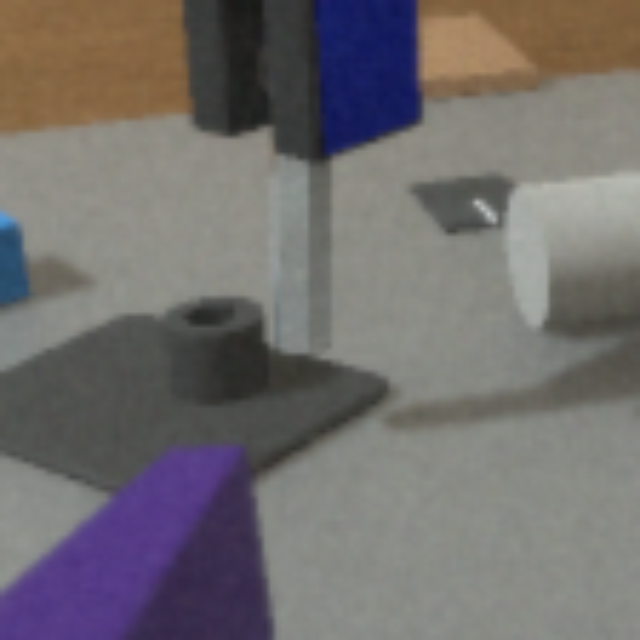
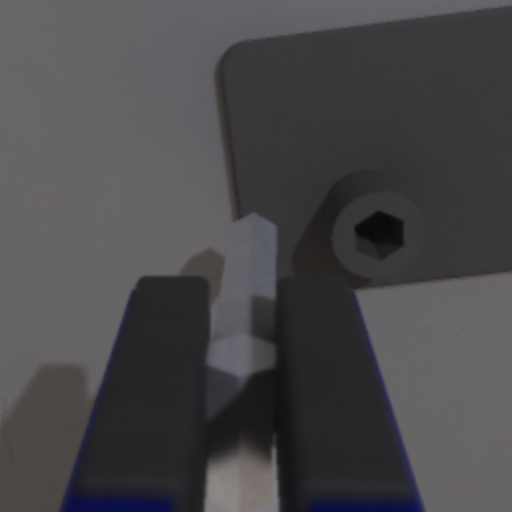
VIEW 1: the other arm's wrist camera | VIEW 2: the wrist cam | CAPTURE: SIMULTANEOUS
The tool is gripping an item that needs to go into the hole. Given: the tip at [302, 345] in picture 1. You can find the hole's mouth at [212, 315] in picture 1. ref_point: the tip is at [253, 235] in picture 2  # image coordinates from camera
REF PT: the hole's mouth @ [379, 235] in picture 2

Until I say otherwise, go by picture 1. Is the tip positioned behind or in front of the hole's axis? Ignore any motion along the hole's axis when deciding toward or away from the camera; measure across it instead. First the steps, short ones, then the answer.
Picture 1: tip at [302, 345], hole at [212, 315]
Picture 2: tip at [253, 235], hole at [379, 235]
Let g be the gap along the axis, d the offset away from picture 1's camera, and s the offset to the right in picture 1
s ≈ 13.0 mm
In picture 1 it looks -5.8 mm out along the axis: 0.93 g + 0.36 d - 0.01 s = -5.8
In picture 2 it looks -9.4 mm out along the axis: 0.45 g + 0.83 d + 0.33 s = -9.4
Solving: g = 0.4 mm, d = -16.7 mm
=> in front
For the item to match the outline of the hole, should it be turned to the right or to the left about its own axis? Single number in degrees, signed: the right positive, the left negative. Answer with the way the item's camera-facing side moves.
7
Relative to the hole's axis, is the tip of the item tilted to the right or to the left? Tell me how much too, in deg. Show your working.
Tip at [302, 345]
20 mm back along its center line: [301, 217]
If it were straight, that would be at [291, 215]
The difference has a component of 9.0 px to the right
At about 7.1 px/mm, that's 9.0 / 7.1 = 1.3 mm
Its rear end leans asin(1.3 / 20) = 4° that way, so its tip points to the left
=> 4° left
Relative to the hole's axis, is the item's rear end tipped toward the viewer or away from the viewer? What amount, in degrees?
4° toward
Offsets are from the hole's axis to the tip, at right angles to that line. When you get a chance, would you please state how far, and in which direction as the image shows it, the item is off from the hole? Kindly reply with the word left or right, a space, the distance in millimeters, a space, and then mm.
right 13.0 mm
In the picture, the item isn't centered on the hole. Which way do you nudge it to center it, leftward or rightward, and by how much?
Leftward, 13.0 mm
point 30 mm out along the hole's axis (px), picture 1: [194, 127]
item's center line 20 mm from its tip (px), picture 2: [248, 293]
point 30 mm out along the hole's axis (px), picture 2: [428, 328]
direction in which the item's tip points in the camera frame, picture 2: [0.08, -0.36, 0.93]
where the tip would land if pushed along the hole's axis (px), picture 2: [253, 234]
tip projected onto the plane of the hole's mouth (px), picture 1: [302, 348]
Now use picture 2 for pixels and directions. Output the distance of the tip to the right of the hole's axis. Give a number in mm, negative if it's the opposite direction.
-19.9
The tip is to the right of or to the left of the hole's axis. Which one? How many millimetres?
19.9 mm left
